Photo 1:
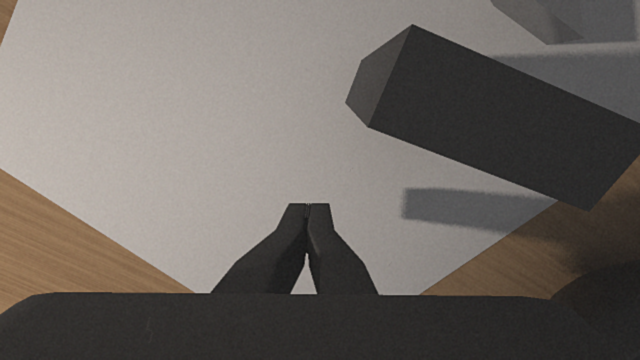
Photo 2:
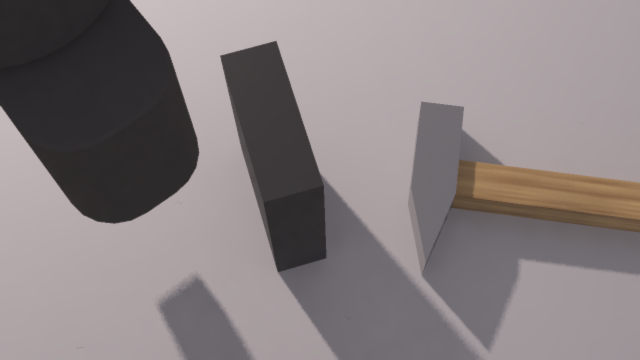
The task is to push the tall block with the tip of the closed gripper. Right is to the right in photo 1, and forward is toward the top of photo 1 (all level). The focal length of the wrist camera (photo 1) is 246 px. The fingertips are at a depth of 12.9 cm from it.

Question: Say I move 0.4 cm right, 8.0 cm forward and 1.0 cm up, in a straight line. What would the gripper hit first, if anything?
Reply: The tall block
